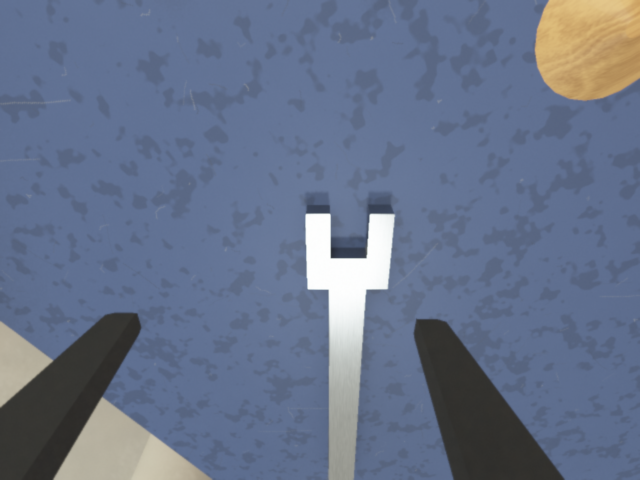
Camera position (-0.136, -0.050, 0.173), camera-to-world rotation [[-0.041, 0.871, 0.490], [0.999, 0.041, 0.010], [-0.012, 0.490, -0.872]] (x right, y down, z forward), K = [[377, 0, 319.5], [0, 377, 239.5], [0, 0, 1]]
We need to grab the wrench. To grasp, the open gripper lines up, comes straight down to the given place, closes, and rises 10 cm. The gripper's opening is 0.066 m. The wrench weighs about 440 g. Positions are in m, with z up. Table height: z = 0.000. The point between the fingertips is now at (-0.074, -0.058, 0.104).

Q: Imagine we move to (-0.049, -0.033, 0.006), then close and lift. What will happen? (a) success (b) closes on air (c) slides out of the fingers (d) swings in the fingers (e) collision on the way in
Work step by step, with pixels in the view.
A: Open fingertips: (284, 229) and (416, 231)
Their height above the table: 0.006 m
Way in: clear.
The fingers overlap it by 0.005 m from their tips.
Width at the pads: 0.041 m
Once gripped, the pads press on it head-on.
Weight: about 440 g
Center of mass: (344, 361), 0.092 m horizontally from the middle of where it's gripped
That's more twist than the pads can resist.
Answer: d

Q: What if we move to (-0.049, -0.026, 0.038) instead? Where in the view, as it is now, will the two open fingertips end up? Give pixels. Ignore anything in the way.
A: (292, 263) and (447, 266)

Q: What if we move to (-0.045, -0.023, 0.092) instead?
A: (289, 373) and (505, 378)

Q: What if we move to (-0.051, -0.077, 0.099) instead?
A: (95, 369) and (329, 374)

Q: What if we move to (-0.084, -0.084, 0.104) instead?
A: (14, 282) and (306, 289)

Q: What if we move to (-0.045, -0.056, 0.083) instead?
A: (190, 347) and (392, 352)

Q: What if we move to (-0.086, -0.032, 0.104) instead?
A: (244, 283) and (538, 290)
